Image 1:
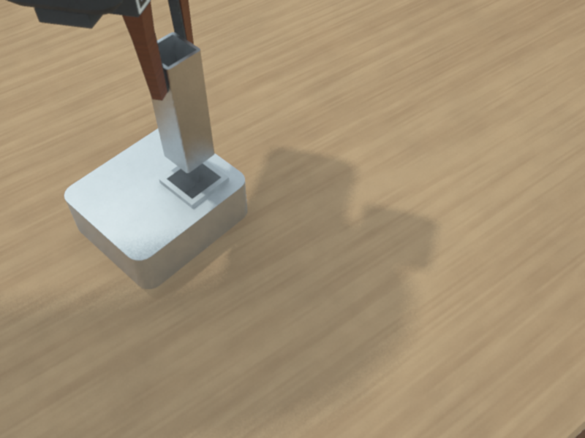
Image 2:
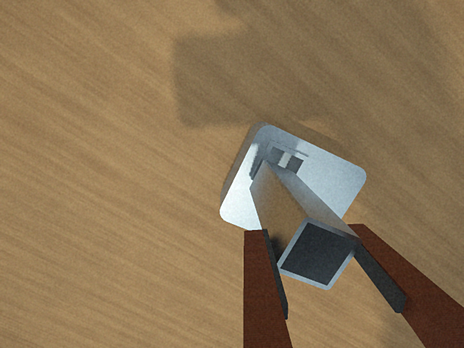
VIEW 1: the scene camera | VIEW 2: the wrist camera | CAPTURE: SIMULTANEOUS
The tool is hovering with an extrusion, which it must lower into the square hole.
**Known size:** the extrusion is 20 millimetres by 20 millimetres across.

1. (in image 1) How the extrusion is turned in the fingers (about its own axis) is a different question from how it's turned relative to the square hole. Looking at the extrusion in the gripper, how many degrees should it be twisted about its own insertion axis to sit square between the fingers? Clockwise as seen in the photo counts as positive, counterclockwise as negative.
-28°
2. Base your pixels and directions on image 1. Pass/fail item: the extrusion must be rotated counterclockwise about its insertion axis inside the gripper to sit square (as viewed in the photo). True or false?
True
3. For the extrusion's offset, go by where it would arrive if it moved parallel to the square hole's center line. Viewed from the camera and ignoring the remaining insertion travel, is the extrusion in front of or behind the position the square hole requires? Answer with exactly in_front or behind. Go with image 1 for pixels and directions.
behind
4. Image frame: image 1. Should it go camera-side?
Yes.
